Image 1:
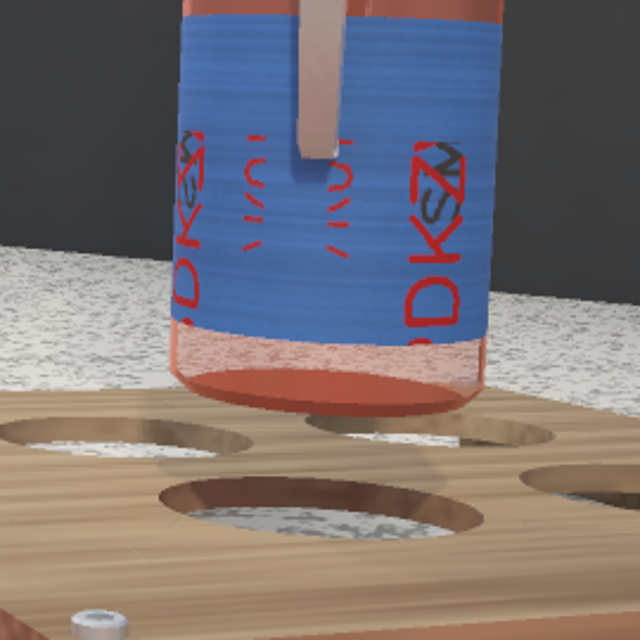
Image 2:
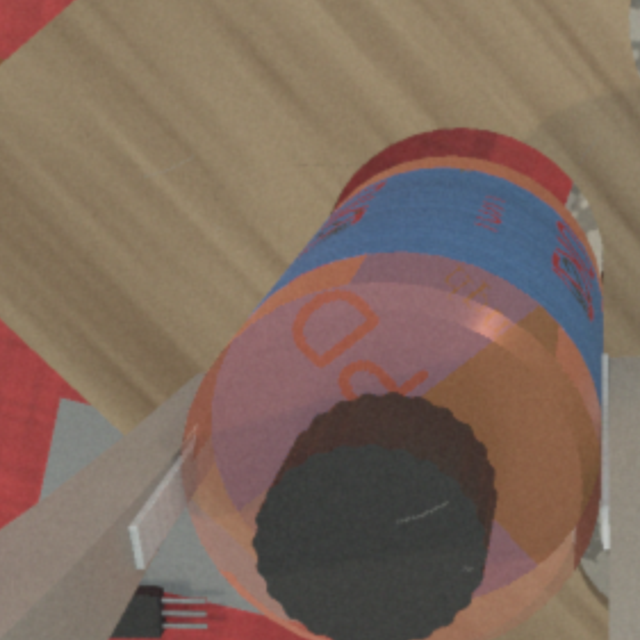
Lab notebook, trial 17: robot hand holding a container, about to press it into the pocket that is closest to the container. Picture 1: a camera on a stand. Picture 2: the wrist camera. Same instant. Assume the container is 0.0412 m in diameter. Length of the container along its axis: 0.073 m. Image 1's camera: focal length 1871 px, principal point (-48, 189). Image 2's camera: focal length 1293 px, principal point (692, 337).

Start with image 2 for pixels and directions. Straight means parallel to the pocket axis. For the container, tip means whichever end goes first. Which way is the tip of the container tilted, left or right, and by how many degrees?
Right, 2 degrees
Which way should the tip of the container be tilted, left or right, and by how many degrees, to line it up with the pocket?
Left, 2 degrees
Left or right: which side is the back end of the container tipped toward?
Left
